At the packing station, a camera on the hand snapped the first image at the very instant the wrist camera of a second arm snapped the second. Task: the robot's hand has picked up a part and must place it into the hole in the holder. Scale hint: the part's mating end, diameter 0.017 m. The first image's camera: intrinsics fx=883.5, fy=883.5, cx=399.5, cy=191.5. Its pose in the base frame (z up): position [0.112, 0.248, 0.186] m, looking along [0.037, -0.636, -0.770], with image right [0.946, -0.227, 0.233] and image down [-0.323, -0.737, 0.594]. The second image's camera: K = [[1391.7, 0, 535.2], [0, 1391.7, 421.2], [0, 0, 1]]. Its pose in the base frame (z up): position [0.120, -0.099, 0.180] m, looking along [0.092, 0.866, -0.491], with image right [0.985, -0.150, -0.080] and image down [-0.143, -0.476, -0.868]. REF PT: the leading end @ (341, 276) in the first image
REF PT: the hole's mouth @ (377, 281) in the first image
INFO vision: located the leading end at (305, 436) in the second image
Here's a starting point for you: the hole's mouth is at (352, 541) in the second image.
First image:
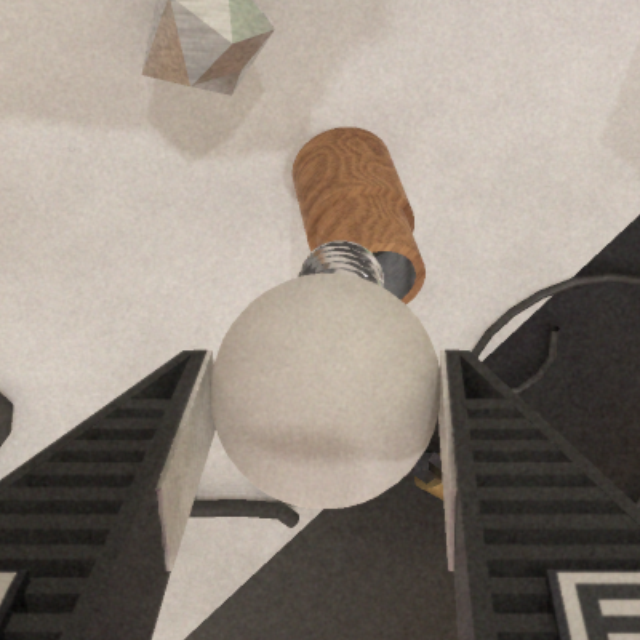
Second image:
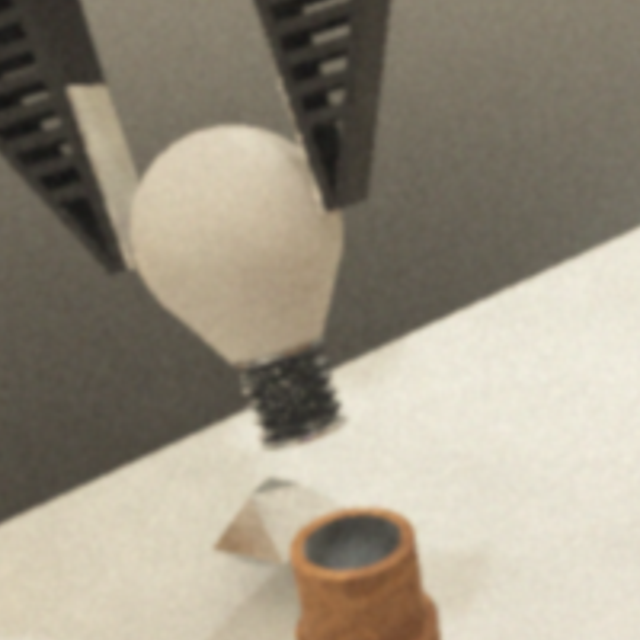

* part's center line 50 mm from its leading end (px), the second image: (217, 168)
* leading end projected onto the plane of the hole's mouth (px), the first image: (330, 235)

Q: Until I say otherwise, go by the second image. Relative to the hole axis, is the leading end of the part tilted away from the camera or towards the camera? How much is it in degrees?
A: towards, 19 deg

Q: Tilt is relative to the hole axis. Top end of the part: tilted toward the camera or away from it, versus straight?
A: Away
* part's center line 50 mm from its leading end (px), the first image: (321, 433)

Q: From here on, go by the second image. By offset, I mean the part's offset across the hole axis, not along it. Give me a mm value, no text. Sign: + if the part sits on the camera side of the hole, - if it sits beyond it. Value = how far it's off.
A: -17.6

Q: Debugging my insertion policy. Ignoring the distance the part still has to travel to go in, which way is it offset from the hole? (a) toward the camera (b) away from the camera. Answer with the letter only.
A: b
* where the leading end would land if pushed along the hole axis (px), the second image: (316, 495)
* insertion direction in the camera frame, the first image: [-0.23, -0.59, 0.77]

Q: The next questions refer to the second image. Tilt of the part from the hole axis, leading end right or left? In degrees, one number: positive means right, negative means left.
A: +8
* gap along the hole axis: 12.9 mm
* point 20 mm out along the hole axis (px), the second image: (335, 444)
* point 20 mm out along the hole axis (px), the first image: (398, 346)
